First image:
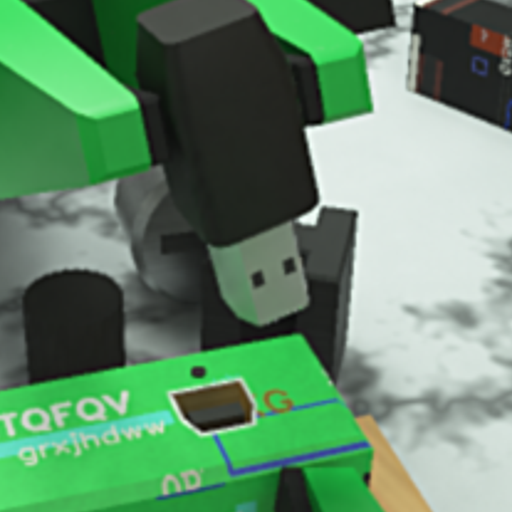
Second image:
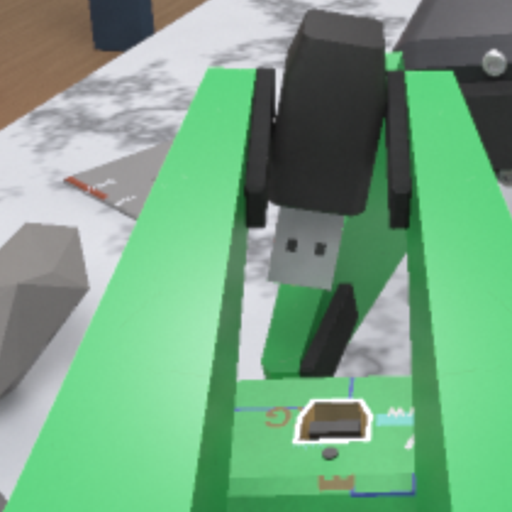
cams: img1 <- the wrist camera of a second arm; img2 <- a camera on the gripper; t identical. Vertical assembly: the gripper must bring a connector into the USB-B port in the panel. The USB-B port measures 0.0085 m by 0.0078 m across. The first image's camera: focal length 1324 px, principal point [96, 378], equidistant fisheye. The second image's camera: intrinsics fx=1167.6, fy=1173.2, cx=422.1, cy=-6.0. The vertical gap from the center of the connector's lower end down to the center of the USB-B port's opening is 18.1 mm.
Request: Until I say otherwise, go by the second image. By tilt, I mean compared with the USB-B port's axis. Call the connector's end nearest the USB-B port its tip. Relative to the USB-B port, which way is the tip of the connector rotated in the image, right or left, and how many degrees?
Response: Left, 12.4 degrees

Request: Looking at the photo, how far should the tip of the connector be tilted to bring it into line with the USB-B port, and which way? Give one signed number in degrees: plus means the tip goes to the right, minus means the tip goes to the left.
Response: 12.4°

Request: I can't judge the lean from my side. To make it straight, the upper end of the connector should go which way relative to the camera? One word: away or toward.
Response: away

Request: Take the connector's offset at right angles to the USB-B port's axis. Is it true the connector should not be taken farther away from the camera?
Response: Yes

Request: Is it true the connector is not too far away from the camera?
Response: No

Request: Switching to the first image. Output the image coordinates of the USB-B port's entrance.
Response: [216, 407]

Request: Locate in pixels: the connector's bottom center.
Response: [270, 300]

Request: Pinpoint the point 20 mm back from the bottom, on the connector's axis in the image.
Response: [228, 136]

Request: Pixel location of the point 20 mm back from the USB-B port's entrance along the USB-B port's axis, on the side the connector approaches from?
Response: [219, 263]

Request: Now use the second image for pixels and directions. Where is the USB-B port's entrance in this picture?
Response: [334, 420]

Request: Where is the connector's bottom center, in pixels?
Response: [300, 270]

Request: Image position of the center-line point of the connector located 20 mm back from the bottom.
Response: [326, 129]

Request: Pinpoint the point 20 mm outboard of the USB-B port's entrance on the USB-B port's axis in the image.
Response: [325, 277]

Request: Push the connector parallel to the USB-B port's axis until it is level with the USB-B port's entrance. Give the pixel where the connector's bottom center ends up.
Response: [308, 395]

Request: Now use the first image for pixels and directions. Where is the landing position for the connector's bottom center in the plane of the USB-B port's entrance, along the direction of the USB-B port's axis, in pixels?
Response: [263, 431]
